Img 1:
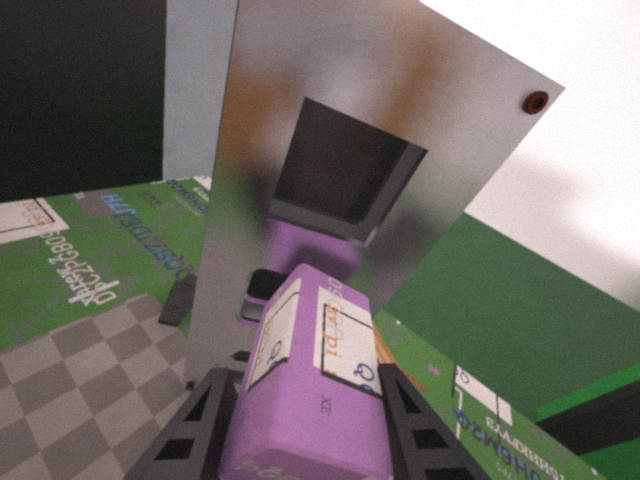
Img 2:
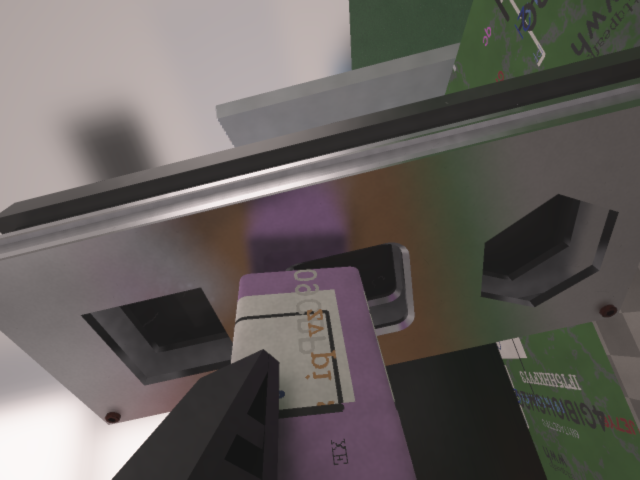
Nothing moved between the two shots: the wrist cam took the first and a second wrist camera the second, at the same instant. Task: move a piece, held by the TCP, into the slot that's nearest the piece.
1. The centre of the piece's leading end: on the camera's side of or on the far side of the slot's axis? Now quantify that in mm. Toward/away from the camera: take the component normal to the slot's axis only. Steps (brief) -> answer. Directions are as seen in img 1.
Img 1: tip at [314, 302], slot at [284, 306]
Img 2: tip at [301, 307], slot at [352, 300]
Let g be the gap along the axis, d the offset away from img 1's camera, and s the offset to the right in img 1
s ≈ 12.7 mm
In img 1 it looks -2.3 mm out along the axis: 0.78 g + 0.62 d - 0.04 s = -2.3
In img 2 it looks -14.5 mm across the axis (right is positive): 0.96 d - 0.29 s = -14.5
Solving: g = 6.7 mm, d = -11.3 mm
Answer: Camera's side, 11.3 mm
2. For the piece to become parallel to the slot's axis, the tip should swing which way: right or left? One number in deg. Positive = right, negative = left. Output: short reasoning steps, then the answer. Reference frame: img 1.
Tip at [314, 302]
50 mm back along its center line: [300, 466]
If it were straight, that would be at [319, 469]
The difference has a component of 19.0 px left
At about 4.26 px/mm, that's 19.0 / 4.26 = 4.5 mm
Its back end leans asin(4.5 / 50) = 5° that way, so its tip points right
Answer: -5
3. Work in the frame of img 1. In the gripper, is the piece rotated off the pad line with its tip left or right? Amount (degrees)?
Right, 6°
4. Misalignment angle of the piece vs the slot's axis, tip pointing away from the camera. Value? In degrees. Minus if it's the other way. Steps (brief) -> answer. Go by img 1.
If it were straight, the piece would be seen about 50° from end-on
It's seen about 48° from end-on
Its back end leans 50 - 48 = 2° towards the camera, so its tip points away from the camera
Answer: 2
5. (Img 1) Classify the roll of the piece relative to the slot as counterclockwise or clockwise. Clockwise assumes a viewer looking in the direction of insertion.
Clockwise
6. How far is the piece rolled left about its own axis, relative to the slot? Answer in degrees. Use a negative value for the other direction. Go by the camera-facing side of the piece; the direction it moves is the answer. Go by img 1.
-12
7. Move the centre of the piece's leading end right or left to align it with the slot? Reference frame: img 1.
Left
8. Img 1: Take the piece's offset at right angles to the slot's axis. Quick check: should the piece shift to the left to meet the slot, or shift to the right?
It should shift to the left.
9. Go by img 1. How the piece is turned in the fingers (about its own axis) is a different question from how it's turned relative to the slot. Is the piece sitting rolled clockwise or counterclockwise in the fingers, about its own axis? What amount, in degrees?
Clockwise, 32°
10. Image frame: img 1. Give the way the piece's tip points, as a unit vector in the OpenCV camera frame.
[0.07, -0.57, 0.82]
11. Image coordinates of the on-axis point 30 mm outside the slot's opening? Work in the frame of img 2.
[373, 387]
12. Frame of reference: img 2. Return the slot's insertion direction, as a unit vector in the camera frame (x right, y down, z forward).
[-0.09, -0.55, 0.83]
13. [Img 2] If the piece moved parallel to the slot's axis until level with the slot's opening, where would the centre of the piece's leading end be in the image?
[300, 291]
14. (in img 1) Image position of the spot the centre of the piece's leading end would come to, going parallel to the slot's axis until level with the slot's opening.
[314, 289]
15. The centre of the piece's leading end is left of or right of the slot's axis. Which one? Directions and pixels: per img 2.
Left
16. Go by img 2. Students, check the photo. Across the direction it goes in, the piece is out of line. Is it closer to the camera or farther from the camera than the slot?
Closer
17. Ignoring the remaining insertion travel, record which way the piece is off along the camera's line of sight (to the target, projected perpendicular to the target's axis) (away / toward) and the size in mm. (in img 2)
Toward, 7.3 mm
